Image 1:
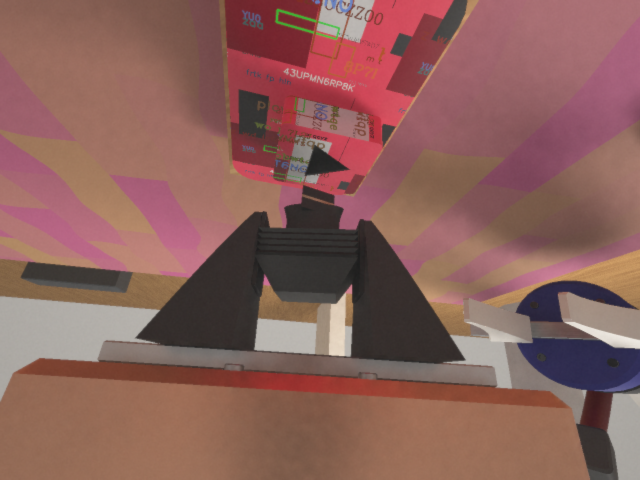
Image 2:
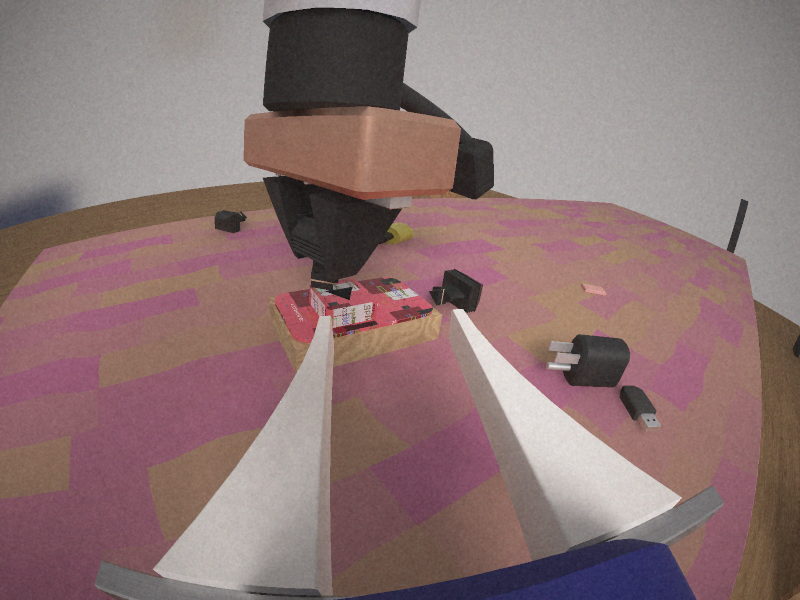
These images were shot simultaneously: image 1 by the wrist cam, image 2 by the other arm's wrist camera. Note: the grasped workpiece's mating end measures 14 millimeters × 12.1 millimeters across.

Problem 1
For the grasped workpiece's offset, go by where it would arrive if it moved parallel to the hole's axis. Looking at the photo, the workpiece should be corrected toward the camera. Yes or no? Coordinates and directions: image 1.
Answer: Yes
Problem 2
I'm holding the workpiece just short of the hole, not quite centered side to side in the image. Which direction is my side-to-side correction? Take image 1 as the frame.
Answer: Rightward.
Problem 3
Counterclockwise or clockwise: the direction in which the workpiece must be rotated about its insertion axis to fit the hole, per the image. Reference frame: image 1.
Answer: clockwise
